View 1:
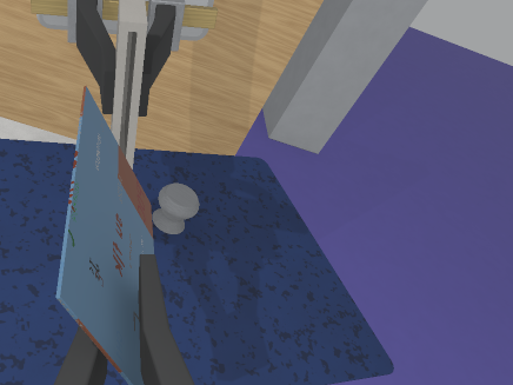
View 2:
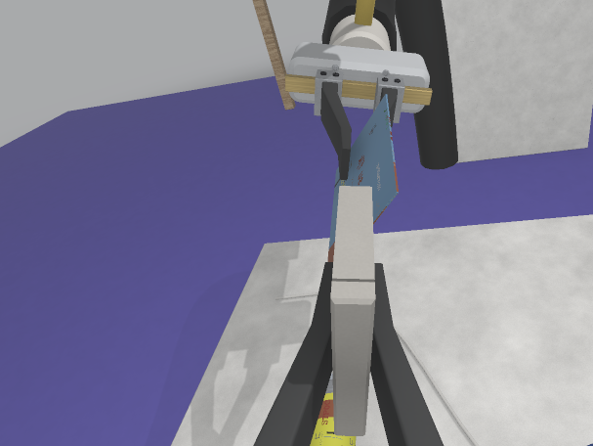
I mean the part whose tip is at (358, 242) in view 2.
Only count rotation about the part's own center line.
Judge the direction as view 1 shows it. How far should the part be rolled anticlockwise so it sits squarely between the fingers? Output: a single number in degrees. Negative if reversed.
-24.3
